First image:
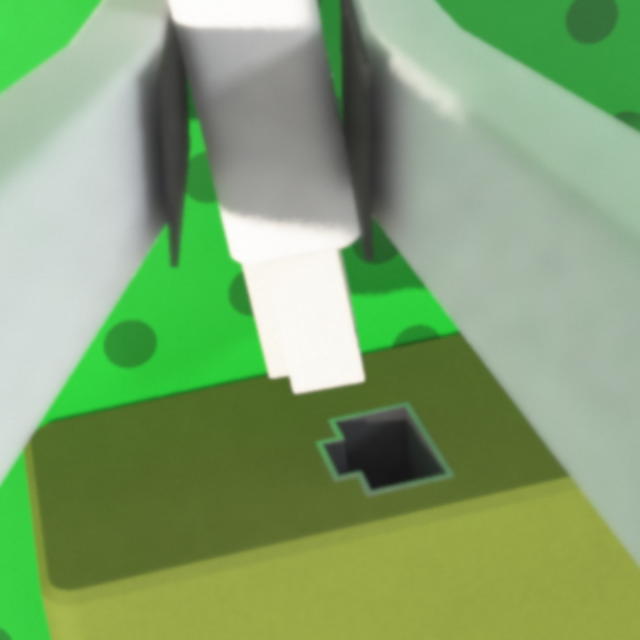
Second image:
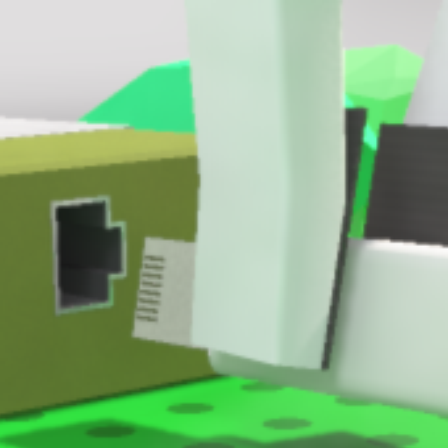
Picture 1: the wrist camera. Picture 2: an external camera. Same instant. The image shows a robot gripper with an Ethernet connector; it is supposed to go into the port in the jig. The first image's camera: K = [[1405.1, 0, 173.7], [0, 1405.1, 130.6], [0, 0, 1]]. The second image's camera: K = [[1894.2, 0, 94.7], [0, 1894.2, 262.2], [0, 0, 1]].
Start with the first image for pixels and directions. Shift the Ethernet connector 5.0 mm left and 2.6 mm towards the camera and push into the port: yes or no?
No. That move goes the wrong way. Tilt the Ethernet connector's back end 5.0° right, pivoting on its tip. Turn it 12.3° counterclockwise, as seen from its back end. Move the Ethernet connector 5.0 mm right and 2.6 mm towards the camera. Then guide it straight in.
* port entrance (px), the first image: [388, 446]
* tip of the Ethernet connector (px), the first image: [326, 355]
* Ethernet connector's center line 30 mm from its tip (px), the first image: [261, 69]
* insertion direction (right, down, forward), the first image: [0.14, 0.92, 0.35]
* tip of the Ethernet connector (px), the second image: [158, 289]
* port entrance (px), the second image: [82, 254]
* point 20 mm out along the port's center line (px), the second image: [186, 271]
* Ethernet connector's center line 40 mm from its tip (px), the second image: [425, 328]
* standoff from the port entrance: 9.1 mm
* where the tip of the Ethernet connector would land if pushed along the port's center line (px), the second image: [112, 280]
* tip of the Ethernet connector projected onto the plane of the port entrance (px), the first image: [335, 436]
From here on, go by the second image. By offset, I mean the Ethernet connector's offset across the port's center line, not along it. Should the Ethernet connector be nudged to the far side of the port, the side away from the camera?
No
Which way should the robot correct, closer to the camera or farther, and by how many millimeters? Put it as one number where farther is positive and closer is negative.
-5.1 mm
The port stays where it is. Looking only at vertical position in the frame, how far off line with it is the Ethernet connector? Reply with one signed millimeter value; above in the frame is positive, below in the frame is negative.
-2.5 mm
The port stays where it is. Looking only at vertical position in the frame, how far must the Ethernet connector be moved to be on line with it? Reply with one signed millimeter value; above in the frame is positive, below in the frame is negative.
+2.5 mm
